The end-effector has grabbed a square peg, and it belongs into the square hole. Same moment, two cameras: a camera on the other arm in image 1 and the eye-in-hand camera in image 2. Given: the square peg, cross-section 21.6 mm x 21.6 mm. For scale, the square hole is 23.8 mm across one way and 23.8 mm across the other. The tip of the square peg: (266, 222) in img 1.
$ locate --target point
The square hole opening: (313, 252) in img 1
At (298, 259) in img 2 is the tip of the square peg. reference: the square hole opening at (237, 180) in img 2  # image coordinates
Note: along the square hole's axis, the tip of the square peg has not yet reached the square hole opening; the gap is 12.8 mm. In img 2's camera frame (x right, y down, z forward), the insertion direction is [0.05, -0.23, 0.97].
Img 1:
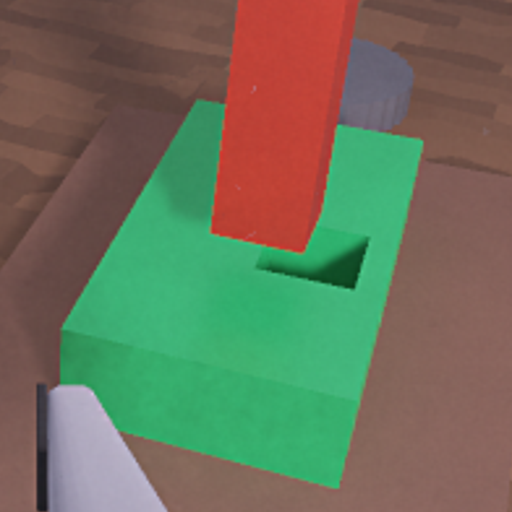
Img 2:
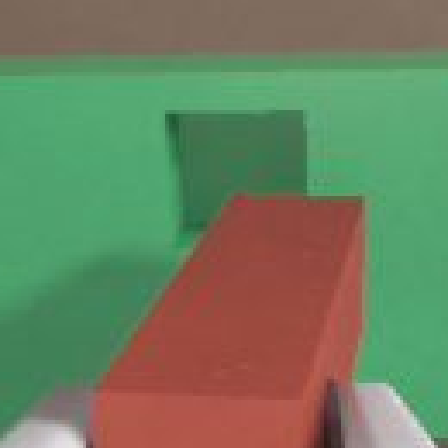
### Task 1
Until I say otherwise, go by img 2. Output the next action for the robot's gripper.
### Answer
Swing the square peg's back end 5° right, pivoting on its leading end. Shift the square peg 11.0 mm left and 10.4 mm toward the top of the picture. Then slide it straight in.
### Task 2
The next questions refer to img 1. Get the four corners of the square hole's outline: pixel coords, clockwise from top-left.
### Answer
(275, 217), (370, 236), (354, 290), (254, 268)
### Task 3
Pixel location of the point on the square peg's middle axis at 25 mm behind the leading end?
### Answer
(281, 125)
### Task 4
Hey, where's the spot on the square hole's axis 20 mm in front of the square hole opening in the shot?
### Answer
(325, 182)
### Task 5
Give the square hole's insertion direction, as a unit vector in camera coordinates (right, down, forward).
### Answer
[-0.01, 0.82, 0.58]
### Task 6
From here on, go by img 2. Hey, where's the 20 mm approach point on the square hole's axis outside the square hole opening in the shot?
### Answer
(227, 206)
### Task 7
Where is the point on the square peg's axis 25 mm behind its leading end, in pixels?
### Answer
(279, 303)
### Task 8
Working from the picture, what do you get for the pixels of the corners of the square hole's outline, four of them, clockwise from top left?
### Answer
(164, 112), (305, 110), (307, 247), (170, 248)
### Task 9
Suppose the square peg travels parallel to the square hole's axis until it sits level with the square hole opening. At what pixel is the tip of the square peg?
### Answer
(301, 240)
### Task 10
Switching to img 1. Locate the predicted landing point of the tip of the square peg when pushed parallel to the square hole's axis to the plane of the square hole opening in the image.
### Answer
(260, 266)
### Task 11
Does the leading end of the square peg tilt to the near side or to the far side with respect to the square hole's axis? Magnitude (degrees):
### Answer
5° to the near side
